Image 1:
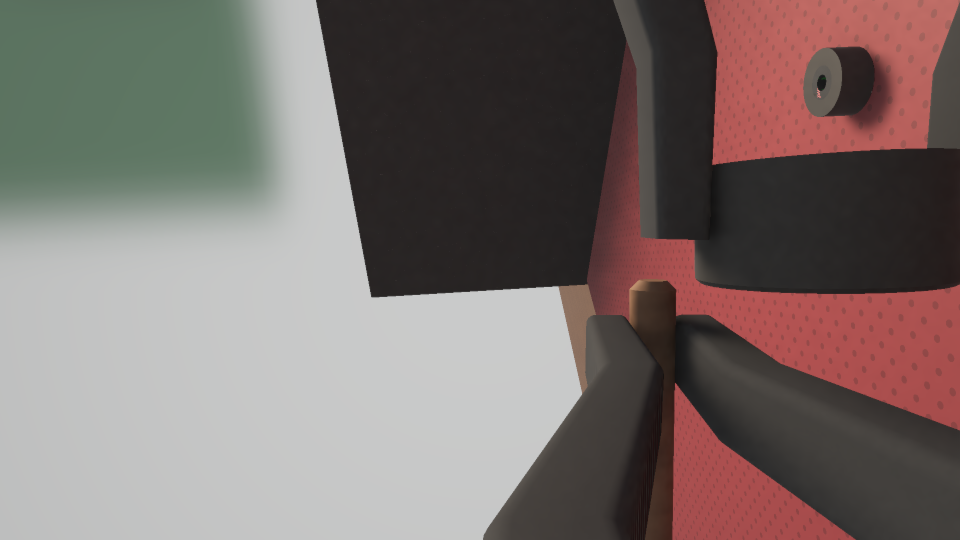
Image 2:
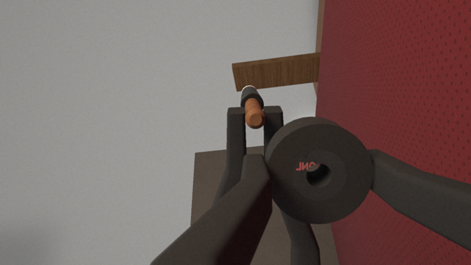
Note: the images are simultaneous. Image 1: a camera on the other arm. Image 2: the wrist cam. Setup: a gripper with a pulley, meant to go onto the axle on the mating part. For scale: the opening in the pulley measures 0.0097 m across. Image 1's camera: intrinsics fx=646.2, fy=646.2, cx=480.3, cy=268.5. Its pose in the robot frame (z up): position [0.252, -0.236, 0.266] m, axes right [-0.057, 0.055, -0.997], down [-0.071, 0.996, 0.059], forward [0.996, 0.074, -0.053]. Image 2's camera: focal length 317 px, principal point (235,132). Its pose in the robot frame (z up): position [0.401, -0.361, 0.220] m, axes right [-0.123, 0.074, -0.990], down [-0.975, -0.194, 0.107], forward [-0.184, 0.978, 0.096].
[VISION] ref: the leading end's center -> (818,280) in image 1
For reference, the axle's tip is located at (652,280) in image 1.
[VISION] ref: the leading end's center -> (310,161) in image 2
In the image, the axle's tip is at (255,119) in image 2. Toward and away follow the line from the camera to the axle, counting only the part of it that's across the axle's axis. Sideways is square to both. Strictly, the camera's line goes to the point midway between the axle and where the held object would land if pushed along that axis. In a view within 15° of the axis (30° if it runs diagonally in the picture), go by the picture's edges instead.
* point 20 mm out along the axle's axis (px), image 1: (654,180)
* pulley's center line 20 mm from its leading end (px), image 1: (818,162)
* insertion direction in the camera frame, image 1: [0.01, 1.00, 0.07]
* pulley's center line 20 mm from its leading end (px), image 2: (319,175)
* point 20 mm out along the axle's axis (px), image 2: (257,127)
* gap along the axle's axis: 1.5 mm
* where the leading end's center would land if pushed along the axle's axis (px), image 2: (309,160)
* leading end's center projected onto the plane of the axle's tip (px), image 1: (818,289)
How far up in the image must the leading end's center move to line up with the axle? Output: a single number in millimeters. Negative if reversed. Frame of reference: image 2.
18.3
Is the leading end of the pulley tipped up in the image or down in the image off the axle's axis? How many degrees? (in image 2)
up, 0.1 degrees
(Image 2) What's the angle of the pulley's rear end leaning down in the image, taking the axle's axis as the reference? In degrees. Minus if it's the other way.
0.1
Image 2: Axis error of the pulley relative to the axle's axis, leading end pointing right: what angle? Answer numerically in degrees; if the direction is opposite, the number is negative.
1.9
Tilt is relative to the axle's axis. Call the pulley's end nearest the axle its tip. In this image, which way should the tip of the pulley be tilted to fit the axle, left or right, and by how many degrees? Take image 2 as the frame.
Left, 1.9 degrees
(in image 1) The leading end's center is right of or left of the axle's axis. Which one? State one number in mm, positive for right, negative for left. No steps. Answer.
28.7
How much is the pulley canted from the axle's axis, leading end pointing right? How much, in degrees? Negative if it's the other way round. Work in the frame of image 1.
1.8
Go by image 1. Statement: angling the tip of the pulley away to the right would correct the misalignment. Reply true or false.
false
